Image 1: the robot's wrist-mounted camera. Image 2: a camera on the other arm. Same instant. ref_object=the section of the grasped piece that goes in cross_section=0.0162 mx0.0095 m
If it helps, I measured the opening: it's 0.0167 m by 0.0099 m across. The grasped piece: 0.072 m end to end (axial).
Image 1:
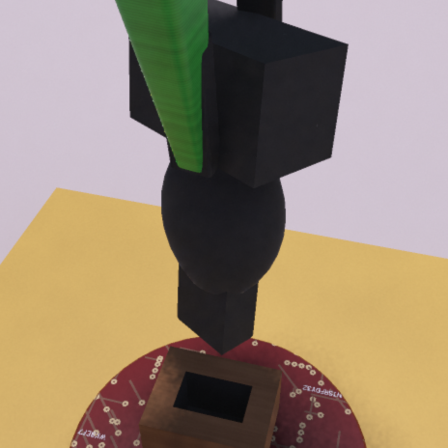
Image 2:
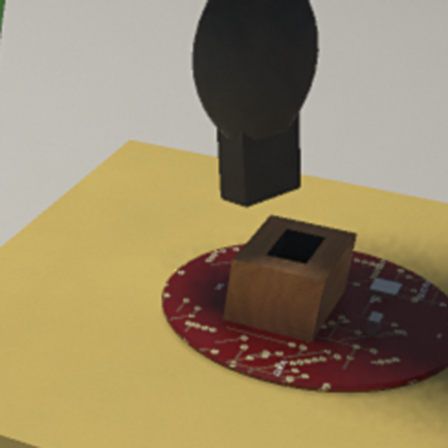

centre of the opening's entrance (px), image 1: (213, 396)
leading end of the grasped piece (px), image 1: (214, 328)
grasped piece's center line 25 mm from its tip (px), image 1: (220, 239)
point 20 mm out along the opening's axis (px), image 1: (212, 344)
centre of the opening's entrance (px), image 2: (296, 246)
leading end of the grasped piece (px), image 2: (260, 194)
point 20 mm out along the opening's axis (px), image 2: (311, 167)
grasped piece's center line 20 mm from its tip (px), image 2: (257, 110)
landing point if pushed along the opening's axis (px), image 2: (252, 240)
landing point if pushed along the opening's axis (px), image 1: (214, 359)

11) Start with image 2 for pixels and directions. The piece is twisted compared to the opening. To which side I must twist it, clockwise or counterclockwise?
Counterclockwise

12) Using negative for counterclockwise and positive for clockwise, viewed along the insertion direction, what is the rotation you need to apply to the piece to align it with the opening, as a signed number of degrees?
-33.5°

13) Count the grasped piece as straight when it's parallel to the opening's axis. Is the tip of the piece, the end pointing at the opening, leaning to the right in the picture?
Yes

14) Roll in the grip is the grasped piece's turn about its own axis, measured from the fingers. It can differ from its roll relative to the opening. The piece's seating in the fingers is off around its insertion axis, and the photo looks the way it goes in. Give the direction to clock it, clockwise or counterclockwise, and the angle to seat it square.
counterclockwise, 26.0°

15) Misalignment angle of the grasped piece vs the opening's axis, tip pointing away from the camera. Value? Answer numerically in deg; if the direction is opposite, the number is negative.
-3.1

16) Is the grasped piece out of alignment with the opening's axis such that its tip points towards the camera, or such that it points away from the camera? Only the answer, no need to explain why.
towards

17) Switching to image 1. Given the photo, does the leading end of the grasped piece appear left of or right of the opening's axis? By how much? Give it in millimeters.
0.6 mm right

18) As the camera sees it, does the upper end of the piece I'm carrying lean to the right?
Yes

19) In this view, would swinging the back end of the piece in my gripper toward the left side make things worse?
No

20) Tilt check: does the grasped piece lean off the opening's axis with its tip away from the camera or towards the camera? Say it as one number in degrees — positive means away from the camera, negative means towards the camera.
-11.0

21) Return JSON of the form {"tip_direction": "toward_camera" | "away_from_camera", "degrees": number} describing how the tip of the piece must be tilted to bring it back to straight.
{"tip_direction": "away_from_camera", "degrees": 11.0}
